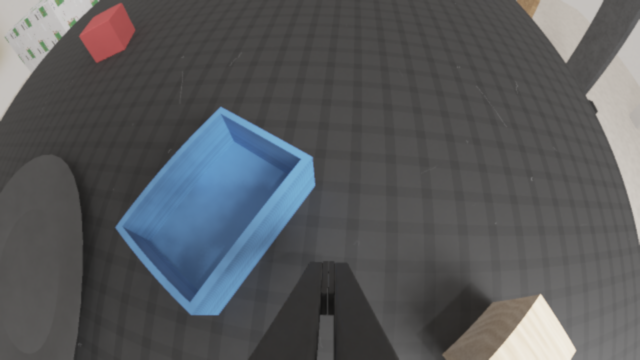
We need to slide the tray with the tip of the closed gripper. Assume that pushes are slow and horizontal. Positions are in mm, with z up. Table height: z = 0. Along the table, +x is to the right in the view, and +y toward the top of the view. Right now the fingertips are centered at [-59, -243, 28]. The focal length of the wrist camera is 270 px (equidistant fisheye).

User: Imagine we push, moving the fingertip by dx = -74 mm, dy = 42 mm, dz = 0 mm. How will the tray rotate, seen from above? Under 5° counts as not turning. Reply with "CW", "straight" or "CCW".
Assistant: straight

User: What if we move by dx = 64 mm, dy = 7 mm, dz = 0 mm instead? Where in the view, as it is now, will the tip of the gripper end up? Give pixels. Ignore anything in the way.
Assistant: [458, 248]

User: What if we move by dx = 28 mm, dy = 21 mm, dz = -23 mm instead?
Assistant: [378, 238]

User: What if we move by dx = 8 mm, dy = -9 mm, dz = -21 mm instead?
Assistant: [343, 293]
